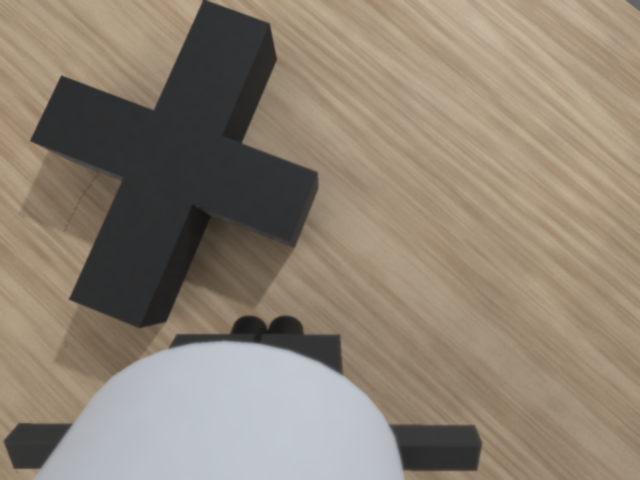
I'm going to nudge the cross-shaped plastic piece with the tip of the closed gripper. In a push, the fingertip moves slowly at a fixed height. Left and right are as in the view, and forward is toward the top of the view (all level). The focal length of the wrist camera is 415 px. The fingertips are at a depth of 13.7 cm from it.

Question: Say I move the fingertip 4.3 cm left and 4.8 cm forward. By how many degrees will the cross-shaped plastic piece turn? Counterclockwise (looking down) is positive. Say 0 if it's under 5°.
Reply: -27
